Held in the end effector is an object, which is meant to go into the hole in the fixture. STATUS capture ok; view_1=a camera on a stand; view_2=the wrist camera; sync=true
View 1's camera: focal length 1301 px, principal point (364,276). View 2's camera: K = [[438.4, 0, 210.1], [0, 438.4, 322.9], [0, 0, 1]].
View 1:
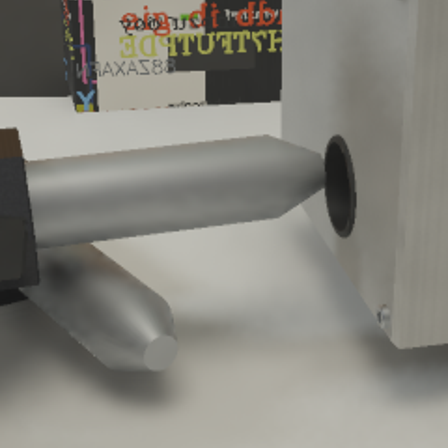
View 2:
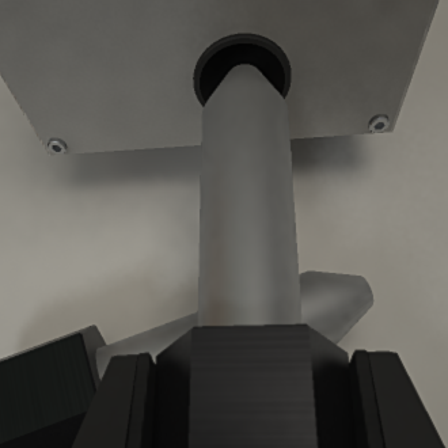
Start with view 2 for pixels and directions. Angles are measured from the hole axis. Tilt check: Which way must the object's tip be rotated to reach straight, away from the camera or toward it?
The tip must be rotated 3° away from the camera.
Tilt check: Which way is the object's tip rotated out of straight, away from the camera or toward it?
The tip is rotated 3° toward the camera.
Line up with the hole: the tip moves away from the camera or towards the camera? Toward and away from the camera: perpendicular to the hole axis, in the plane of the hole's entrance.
Away
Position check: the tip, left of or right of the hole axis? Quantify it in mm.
0.5 mm right
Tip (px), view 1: (320,170)
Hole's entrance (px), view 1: (337,186)
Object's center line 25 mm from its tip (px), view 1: (216,183)
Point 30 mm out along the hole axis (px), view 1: (213,196)
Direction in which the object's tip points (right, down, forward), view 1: [0.96, -0.14, 0.26]
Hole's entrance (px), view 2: (241,84)
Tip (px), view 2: (243,80)
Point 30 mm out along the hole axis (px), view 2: (243,179)
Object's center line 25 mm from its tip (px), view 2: (245,165)
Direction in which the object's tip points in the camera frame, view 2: [0.01, -0.94, 0.34]
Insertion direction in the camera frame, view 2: [0.02, -0.92, 0.38]
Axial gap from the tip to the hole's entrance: 4.3 mm
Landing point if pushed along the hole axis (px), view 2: (243,67)
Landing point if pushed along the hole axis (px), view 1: (338,169)
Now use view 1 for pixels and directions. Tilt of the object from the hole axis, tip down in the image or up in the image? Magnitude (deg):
2° up
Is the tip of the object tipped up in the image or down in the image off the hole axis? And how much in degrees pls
2° up
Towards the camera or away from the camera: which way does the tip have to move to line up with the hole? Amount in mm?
2.3 mm away
